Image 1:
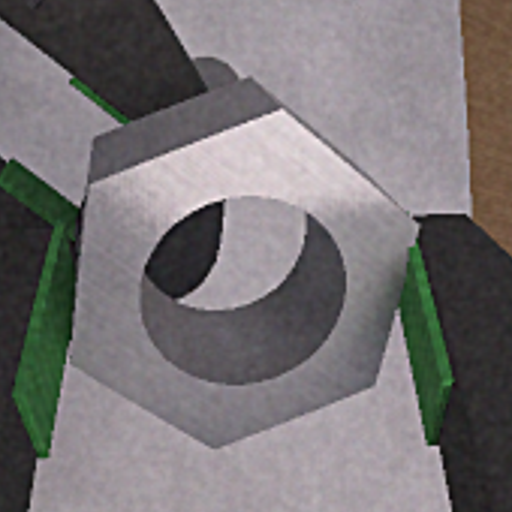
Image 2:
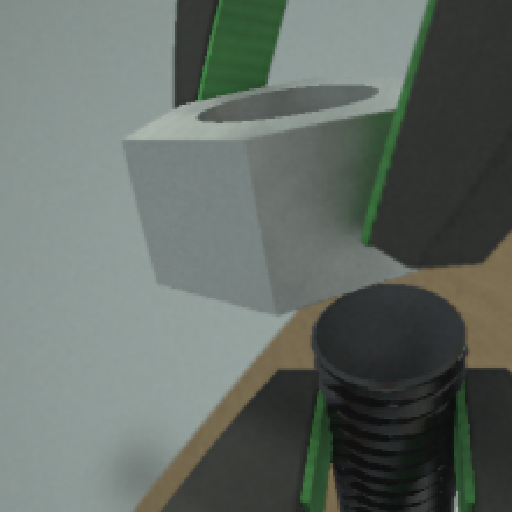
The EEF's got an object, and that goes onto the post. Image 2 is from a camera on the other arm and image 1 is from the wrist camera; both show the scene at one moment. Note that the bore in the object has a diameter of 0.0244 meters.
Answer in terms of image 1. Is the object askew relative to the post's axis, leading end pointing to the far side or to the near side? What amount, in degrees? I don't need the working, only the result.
1.3° to the near side

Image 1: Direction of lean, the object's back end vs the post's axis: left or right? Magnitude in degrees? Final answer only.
10.5° right

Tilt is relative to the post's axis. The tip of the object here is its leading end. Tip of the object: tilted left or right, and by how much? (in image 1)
Left by 10.5°

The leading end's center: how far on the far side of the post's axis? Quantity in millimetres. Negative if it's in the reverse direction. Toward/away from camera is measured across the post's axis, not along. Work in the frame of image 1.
-8

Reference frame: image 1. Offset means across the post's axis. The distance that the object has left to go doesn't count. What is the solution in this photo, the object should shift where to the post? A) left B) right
A

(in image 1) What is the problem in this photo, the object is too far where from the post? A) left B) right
B
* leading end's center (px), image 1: (220, 231)
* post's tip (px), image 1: (145, 239)
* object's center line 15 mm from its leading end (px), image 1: (237, 276)
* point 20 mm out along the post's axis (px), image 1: (126, 286)
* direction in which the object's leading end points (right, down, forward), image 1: [-0.19, -0.34, 0.92]
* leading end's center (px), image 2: (306, 240)
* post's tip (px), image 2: (388, 328)
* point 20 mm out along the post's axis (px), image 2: (384, 209)
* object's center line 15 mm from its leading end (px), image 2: (292, 139)
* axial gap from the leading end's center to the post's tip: 12 mm
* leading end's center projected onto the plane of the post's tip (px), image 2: (315, 302)
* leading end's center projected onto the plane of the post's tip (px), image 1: (223, 208)
